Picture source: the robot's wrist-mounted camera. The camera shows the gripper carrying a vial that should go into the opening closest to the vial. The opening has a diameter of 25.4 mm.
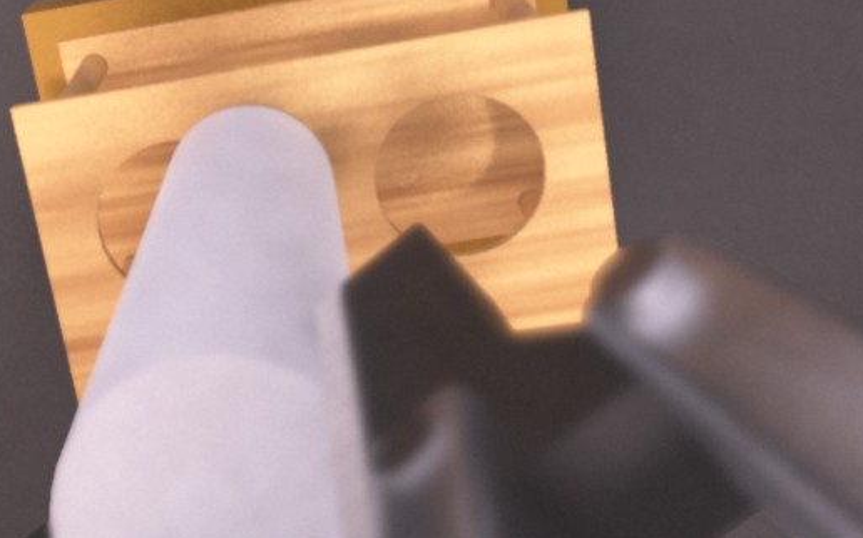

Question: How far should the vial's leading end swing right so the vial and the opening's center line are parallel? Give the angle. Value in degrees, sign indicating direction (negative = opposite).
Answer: -1
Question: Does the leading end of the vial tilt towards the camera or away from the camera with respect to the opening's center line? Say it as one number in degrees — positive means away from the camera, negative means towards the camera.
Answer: 5
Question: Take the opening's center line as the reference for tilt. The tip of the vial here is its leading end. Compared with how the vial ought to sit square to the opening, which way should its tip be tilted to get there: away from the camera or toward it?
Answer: Toward it
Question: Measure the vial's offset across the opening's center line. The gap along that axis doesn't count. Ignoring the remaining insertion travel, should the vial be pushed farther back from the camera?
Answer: Yes.
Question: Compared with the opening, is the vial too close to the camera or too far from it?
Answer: Too close
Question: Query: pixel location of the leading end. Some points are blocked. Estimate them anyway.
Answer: (250, 186)
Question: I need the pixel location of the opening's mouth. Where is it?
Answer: (181, 221)
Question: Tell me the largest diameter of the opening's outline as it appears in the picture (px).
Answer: 170 px
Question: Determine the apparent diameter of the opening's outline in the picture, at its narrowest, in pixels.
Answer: 158 px
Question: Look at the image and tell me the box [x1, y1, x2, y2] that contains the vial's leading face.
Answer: [176, 113, 324, 257]
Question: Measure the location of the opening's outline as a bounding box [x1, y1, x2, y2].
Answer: [97, 140, 266, 300]
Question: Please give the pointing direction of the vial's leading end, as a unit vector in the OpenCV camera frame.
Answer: [0.02, -0.14, 0.99]
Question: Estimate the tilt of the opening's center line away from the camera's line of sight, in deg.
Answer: 22°
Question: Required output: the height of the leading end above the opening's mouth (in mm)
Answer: 6 mm
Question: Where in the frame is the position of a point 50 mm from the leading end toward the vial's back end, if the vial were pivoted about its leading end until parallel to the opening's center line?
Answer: (242, 346)
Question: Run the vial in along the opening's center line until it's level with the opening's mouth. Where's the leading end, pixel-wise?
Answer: (250, 173)
